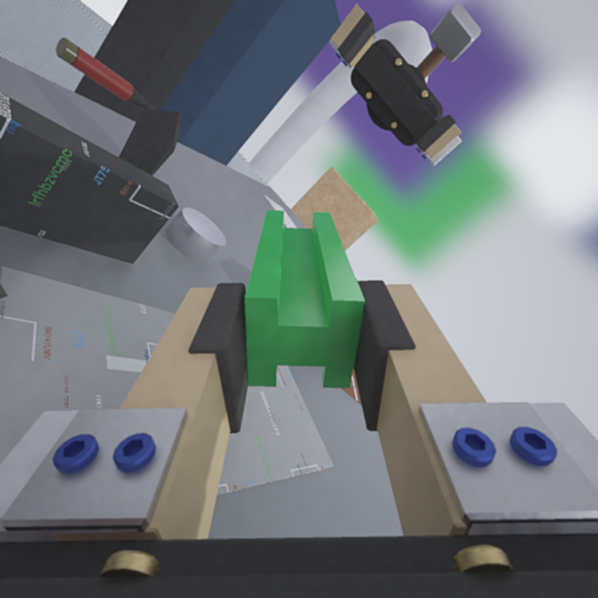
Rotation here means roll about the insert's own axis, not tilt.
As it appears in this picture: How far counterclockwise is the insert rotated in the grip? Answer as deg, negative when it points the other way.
-4
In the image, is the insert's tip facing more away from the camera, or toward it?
away
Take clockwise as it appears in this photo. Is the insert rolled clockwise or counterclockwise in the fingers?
clockwise
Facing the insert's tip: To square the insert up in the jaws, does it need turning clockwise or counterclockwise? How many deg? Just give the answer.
4° clockwise
